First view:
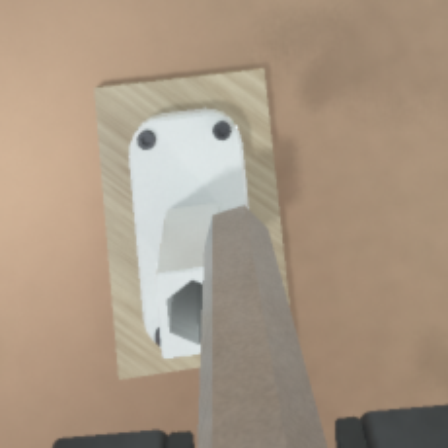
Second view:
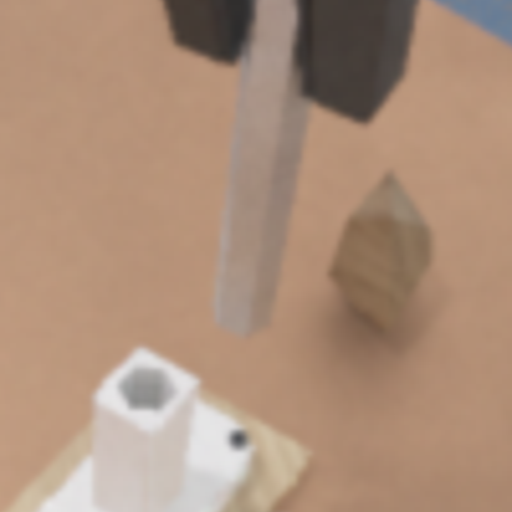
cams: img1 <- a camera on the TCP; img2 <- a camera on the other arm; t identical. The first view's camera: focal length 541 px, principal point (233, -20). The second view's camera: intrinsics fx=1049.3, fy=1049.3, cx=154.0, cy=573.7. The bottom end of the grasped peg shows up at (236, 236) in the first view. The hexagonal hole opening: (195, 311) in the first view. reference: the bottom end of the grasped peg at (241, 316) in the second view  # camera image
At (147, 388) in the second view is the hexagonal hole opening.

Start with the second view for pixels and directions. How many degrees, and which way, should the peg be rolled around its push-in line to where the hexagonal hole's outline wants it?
20° counterclockwise.
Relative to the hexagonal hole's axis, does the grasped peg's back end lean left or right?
left
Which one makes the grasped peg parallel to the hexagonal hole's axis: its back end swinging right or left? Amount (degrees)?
right, 2°
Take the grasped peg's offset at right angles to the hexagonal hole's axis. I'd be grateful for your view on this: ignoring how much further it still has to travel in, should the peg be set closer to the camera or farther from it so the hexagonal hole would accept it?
closer
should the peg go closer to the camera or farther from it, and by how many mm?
closer to the camera, 11.9 mm
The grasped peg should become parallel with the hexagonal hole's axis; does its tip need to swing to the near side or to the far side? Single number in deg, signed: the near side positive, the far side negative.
-1
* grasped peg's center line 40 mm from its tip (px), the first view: (251, 373)
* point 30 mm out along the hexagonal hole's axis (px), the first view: (195, 416)
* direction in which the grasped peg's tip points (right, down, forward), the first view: [-0.04, 0.08, 1.00]
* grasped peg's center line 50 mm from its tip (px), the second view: (275, 91)
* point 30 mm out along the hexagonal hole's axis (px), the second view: (156, 280)
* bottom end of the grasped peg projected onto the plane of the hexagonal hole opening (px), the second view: (233, 356)
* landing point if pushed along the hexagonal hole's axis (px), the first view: (231, 215)
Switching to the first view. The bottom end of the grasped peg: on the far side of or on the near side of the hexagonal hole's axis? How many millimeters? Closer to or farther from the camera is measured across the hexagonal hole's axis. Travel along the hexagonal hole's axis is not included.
near side, 18.5 mm
